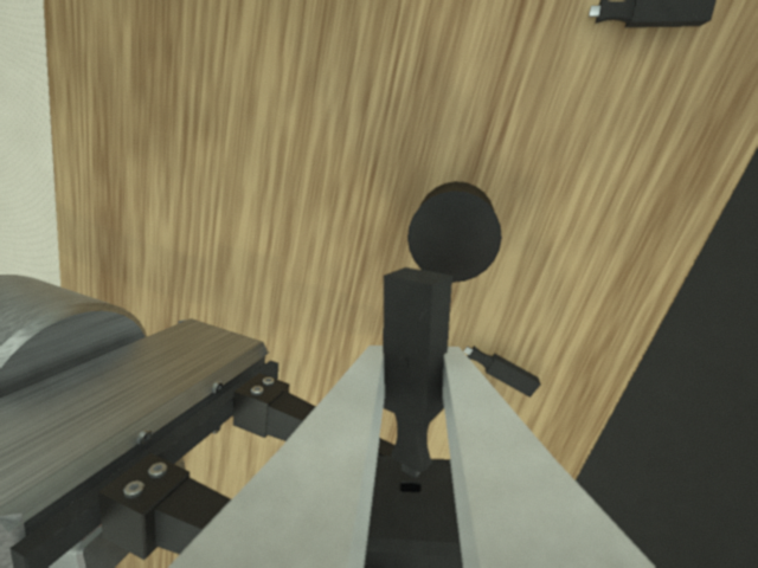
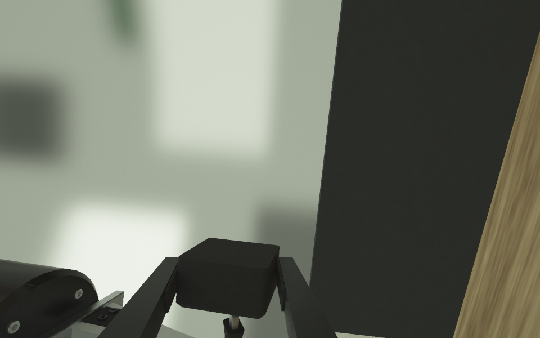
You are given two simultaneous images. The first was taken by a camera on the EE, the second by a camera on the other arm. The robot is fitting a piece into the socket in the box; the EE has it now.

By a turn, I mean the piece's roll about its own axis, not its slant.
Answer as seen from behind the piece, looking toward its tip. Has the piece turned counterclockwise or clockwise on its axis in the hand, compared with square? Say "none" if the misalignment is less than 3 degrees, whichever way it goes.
clockwise
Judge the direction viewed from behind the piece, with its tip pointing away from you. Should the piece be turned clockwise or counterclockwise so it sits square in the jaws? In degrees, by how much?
counterclockwise, 32 degrees
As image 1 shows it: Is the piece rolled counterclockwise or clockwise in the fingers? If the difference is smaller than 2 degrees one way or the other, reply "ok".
clockwise
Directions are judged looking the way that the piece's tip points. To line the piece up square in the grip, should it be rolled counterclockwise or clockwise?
counterclockwise
